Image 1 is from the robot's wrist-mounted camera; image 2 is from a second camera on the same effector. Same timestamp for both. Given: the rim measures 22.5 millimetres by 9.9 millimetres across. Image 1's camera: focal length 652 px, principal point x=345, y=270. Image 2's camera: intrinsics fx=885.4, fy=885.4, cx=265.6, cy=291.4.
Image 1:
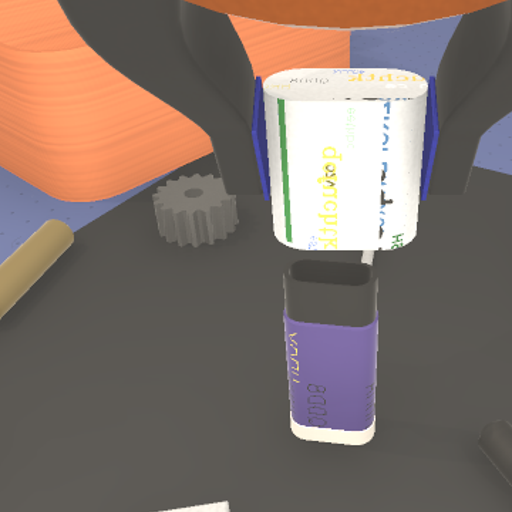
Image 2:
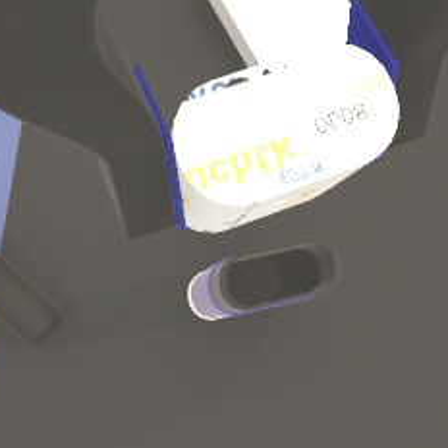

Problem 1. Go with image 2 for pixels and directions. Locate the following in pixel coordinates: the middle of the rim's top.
x=281, y=274
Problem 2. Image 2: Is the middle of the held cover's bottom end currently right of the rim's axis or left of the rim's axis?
left
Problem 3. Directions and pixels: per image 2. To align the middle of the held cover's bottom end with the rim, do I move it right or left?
right
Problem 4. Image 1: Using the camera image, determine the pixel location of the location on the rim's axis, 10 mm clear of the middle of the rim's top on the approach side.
x=329, y=237
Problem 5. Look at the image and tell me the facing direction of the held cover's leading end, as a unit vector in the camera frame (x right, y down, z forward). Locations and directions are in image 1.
[0.00, 0.80, 0.60]
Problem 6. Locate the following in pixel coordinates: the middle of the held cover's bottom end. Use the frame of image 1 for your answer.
x=345, y=228
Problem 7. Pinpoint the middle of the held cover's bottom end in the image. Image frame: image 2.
x=250, y=168
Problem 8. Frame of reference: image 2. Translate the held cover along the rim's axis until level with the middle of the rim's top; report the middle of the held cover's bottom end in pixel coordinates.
x=230, y=192
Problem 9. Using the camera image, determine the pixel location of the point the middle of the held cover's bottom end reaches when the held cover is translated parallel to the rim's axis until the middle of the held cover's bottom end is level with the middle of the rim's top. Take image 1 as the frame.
x=345, y=318
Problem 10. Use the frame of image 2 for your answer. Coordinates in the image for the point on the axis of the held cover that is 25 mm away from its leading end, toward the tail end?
x=281, y=130
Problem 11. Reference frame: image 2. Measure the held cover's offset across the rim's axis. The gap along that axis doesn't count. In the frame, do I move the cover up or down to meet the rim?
down
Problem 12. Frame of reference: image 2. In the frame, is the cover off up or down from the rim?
up
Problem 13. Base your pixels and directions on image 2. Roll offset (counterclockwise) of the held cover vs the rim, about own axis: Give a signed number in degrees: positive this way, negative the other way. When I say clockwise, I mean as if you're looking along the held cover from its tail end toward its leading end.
8
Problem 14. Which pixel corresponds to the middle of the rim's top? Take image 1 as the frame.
x=330, y=272
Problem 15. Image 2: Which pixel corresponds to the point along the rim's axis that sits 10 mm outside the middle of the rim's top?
x=293, y=270
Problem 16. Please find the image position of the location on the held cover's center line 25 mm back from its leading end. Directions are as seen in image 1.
x=345, y=107
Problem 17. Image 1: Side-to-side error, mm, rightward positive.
3.2 mm
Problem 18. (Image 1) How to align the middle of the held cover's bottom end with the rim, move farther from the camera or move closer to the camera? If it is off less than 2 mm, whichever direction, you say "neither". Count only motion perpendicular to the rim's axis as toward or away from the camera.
farther
